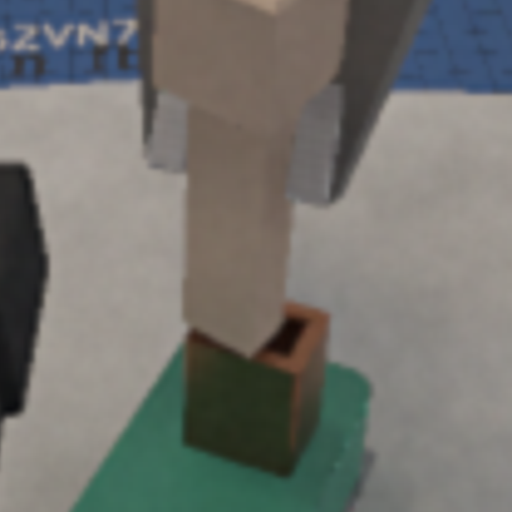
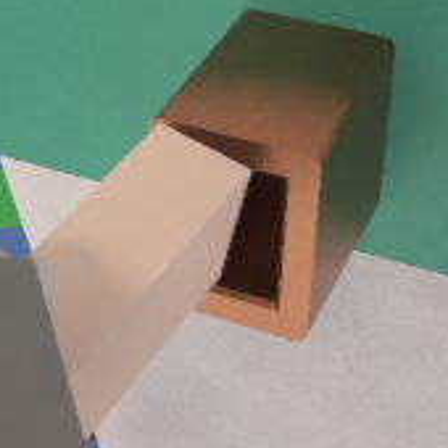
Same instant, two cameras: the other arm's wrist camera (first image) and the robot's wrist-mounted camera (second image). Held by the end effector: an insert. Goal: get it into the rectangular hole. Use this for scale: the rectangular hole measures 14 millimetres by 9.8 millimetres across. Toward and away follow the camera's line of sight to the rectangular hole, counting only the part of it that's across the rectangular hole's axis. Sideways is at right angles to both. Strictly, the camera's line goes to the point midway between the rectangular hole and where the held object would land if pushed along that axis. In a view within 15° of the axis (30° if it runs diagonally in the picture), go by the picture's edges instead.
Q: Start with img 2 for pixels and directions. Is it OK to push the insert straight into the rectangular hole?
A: No. Swing the insert's back end 4° right and 5° toward the camera, pivoting on its tip. Turn it 12° counterclockwise, as seen from its back end. Shift the insert 5 mm right and 2 mm away from the camera. Then guide it straight in.
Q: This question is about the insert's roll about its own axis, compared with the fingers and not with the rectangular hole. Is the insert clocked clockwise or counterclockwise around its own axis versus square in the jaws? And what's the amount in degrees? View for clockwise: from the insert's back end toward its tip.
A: Clockwise, 12°
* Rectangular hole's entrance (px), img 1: (258, 325)
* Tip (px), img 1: (232, 322)
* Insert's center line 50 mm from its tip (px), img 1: (247, 83)
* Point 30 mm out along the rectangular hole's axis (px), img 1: (268, 179)
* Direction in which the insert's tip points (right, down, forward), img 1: [-0.05, 0.74, 0.67]
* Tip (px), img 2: (189, 201)
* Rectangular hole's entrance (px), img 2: (228, 231)
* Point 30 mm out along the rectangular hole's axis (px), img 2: (97, 425)
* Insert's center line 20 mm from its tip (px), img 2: (80, 323)
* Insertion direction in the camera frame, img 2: [0.47, -0.39, 0.79]
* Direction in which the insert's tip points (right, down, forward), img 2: [0.55, -0.42, 0.72]
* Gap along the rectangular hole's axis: 2 mm
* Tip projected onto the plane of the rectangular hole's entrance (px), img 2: (197, 190)
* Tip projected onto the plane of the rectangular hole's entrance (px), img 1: (231, 331)
